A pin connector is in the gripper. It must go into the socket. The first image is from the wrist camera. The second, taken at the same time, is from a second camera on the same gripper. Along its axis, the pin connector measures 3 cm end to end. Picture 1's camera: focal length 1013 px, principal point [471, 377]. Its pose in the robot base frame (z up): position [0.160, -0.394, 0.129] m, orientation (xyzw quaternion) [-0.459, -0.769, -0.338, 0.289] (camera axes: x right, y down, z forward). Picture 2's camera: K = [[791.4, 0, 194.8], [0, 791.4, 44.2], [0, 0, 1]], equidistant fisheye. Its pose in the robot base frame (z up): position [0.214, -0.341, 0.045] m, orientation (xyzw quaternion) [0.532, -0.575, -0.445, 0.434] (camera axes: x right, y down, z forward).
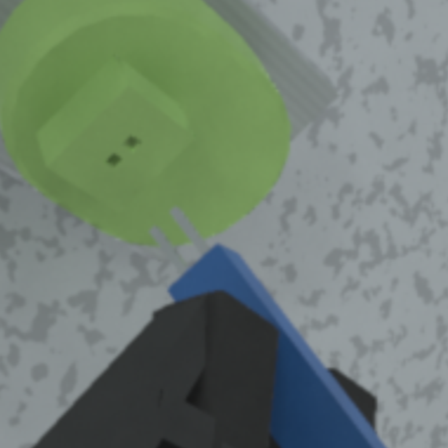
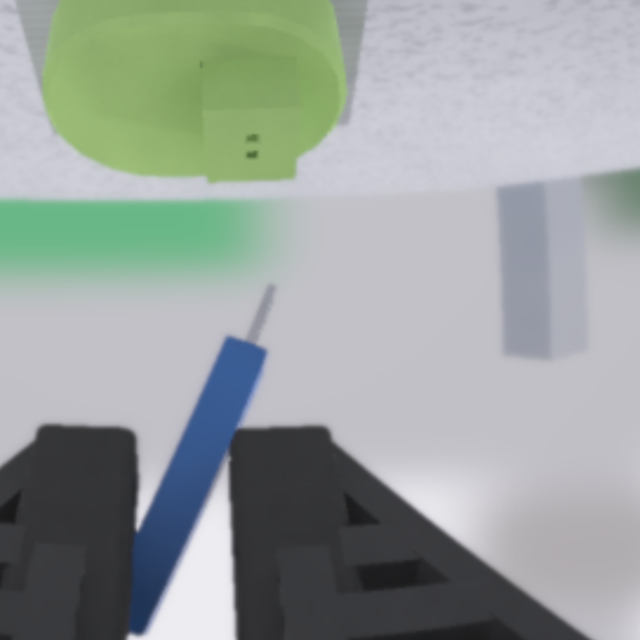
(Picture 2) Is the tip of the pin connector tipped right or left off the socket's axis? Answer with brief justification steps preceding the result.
Tip at [271, 292]
20 mm back along its center line: [178, 509]
If it were straight, that would be at [283, 525]
The difference has a component of 105.6 px left
At about 13.5 px/mm, that's 105.6 / 13.5 = 7.8 mm
Its rear end leans asin(7.8 / 20) = 23° that way, so its tip points right
So: Right

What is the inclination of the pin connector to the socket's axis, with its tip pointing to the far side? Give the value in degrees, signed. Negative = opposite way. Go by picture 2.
0

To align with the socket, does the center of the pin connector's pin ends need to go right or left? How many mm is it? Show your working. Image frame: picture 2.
Tip at [271, 292], socket at [251, 147]
Gap along the axis ≈ 14.1 mm
Pushed straight in, it lands at [262, 158]
Its miss has a component of 9.9 px right
Scale that way ≈ 10.64 px/mm
Offset = 9.9 / 10.64 = 0.9 mm
So: Left, 0.9 mm
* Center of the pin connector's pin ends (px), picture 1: [164, 219]
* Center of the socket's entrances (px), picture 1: [123, 152]
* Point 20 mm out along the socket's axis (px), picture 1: [175, 280]
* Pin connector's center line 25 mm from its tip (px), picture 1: [327, 438]
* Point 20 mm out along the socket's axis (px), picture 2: [262, 347]
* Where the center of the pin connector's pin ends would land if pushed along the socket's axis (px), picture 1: [128, 133]
